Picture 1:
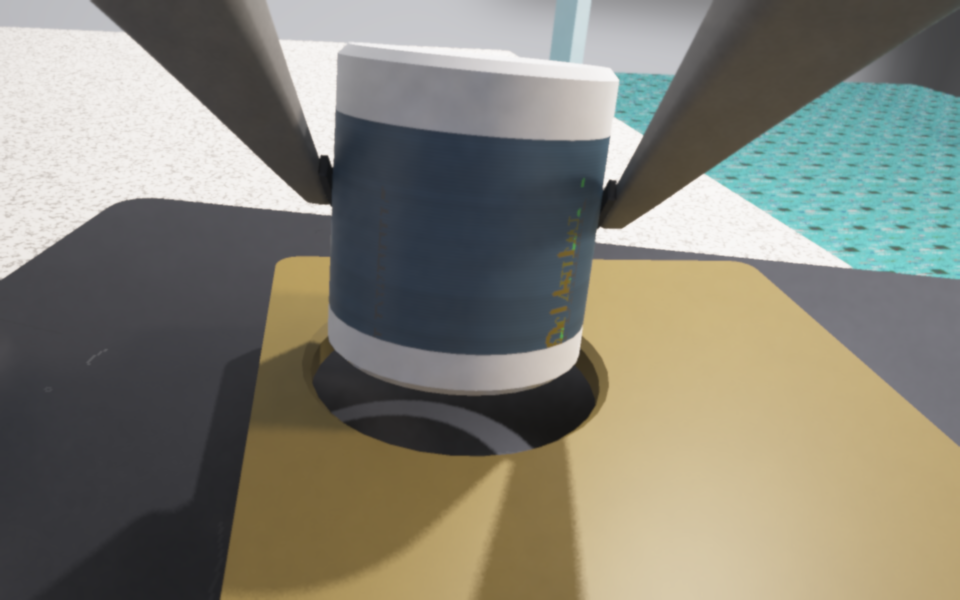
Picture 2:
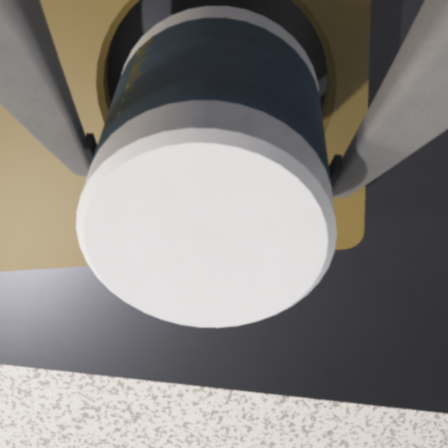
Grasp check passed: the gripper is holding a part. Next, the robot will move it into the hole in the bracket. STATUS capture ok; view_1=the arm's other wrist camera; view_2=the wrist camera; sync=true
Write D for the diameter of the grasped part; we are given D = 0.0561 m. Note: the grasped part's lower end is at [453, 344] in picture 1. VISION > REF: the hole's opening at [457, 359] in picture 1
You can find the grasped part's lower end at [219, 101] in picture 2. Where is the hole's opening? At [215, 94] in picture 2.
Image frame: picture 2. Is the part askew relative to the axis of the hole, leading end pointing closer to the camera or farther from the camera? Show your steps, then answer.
If it were straight, the part would be seen about 21° from end-on
It's seen about 29° from end-on
Its back end leans 29 - 21 = 8° farther from the camera, so its leading end points closer to the camera
So: closer
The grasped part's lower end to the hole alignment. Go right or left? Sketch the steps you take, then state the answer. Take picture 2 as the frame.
Leading end at [219, 101], hole at [215, 94]
Gap along the axis ≈ 3.8 mm
Pushed straight in, it lands at [219, 96]
Its miss has a component of 3.9 px right
Scale that way ≈ 3.47 px/mm
Offset = 3.9 / 3.47 = 1.1 mm
So: left
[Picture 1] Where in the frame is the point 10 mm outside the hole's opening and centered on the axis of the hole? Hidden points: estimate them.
[460, 321]
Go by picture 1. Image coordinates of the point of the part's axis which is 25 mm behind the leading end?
[463, 236]
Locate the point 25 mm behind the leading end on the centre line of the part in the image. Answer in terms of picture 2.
[214, 149]
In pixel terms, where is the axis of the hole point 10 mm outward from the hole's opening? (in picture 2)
[214, 107]
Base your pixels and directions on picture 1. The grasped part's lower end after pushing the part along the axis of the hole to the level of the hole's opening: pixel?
[452, 358]
